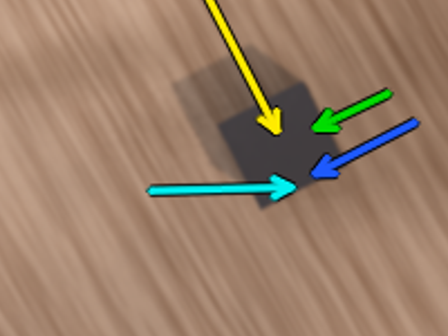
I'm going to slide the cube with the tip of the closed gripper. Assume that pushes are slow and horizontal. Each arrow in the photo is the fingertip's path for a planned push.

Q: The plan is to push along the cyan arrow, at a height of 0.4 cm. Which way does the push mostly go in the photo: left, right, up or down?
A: right

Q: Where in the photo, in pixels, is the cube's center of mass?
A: [284, 144]

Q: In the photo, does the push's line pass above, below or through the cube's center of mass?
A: Below it

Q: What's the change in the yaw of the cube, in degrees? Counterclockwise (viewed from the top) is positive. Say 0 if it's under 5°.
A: 42
